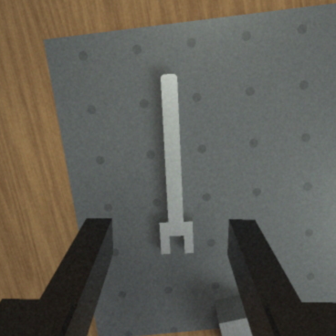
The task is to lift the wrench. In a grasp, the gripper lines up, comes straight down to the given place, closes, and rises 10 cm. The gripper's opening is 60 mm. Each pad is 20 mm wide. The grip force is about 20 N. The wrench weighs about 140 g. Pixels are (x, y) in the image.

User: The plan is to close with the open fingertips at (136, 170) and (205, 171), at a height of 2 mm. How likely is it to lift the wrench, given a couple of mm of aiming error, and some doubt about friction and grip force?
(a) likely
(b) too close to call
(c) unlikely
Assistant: a
